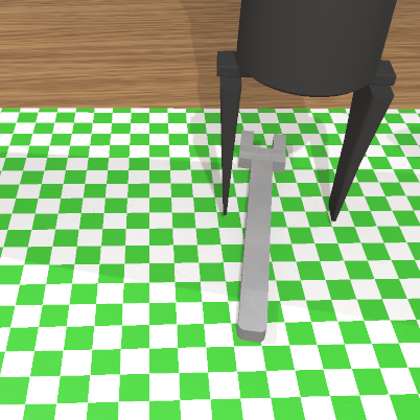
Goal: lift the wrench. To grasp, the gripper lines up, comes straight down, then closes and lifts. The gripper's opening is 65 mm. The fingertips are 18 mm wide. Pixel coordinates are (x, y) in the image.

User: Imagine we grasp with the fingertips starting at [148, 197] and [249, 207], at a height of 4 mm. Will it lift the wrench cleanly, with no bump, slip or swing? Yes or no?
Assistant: No
